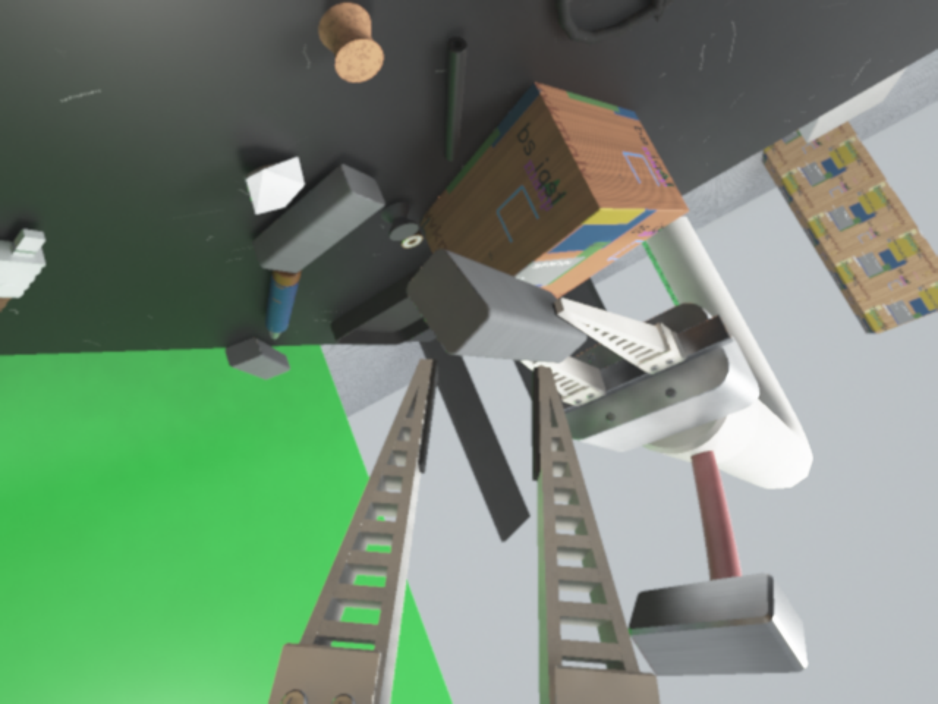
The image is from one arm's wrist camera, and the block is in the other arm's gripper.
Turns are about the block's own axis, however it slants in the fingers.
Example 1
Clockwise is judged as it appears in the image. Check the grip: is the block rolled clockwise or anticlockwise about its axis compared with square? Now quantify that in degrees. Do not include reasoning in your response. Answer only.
Anticlockwise, 16 degrees
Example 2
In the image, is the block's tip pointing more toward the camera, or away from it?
Toward
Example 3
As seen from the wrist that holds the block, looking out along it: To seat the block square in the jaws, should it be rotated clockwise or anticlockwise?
Anticlockwise
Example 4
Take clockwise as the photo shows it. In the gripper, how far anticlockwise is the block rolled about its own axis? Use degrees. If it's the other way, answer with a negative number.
16
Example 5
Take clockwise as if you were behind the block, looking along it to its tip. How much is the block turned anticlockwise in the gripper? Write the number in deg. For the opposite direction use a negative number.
-16
